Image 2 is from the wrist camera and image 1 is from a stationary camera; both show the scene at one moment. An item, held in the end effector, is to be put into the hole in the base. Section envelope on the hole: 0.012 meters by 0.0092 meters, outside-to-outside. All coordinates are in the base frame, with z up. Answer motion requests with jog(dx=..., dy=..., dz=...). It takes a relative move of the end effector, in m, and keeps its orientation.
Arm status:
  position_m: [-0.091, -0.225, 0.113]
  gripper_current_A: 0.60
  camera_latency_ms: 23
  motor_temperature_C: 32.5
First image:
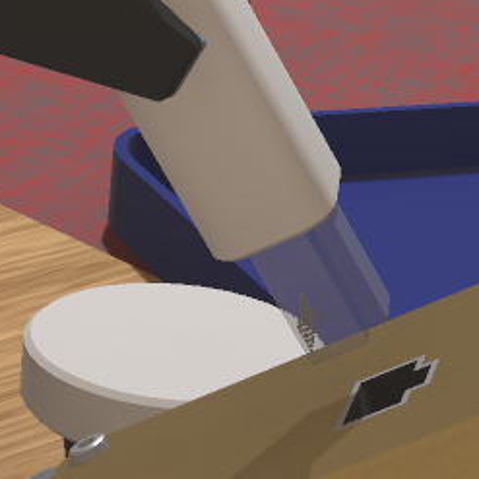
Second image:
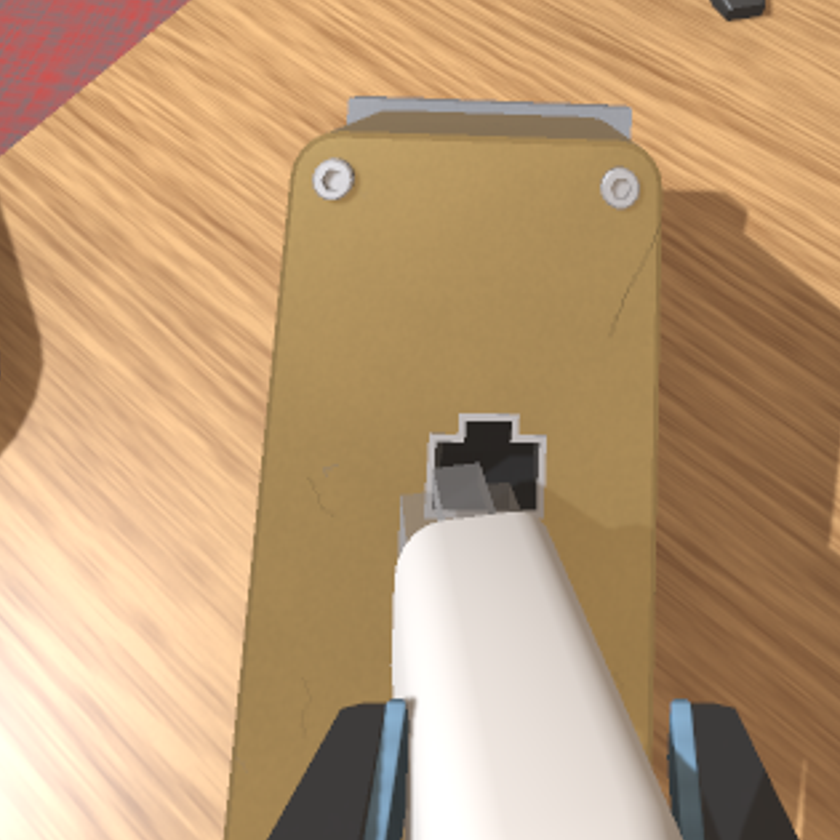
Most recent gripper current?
0.60 A
